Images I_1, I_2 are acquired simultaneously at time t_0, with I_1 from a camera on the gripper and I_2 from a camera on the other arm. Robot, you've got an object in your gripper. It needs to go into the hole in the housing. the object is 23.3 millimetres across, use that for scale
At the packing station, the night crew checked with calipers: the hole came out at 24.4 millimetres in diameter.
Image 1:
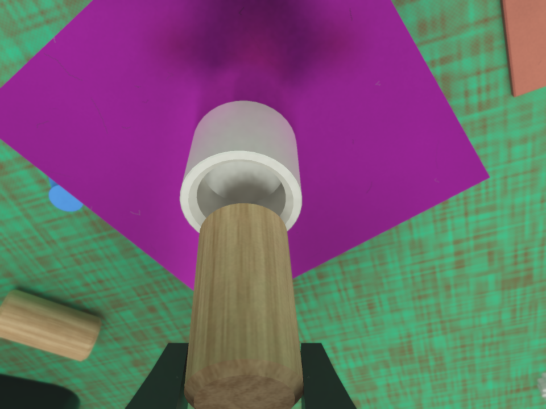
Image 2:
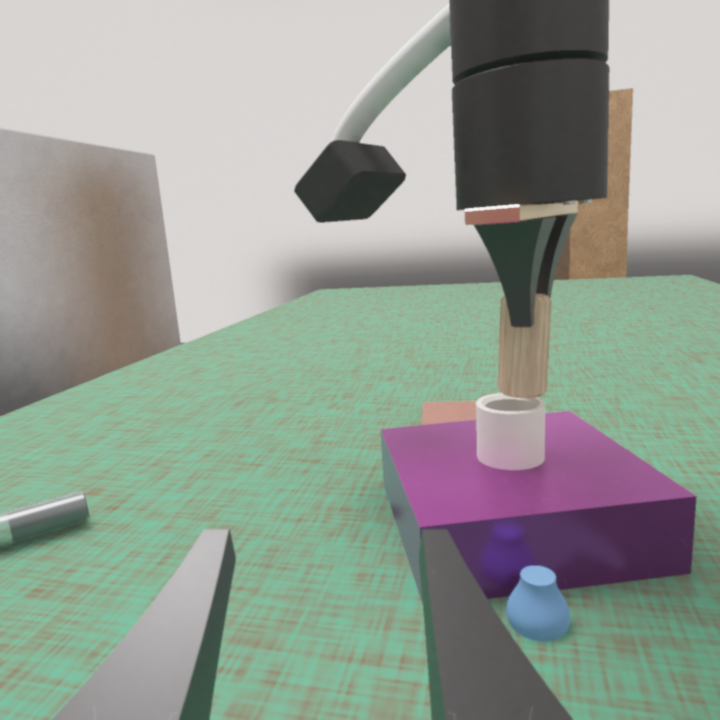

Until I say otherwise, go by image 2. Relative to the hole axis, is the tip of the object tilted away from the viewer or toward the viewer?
toward
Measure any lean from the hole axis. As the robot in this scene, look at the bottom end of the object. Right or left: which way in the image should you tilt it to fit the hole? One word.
right
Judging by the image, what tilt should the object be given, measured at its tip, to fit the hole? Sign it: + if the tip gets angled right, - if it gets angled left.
3°
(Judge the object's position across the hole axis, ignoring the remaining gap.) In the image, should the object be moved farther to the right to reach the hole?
No
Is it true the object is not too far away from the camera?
Yes
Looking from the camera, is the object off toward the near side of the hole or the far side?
Near side
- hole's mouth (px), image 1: (241, 203)
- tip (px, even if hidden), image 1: (243, 231)
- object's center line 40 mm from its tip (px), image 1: (244, 366)
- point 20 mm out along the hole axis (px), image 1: (237, 255)
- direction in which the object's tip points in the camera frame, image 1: [-0.05, -0.64, 0.77]
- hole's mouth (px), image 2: (510, 402)
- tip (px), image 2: (521, 393)
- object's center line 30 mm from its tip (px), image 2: (524, 332)
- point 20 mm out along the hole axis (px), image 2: (509, 363)
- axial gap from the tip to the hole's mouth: 5.2 mm
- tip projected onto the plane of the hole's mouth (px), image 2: (521, 403)
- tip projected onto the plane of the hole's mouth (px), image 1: (244, 219)
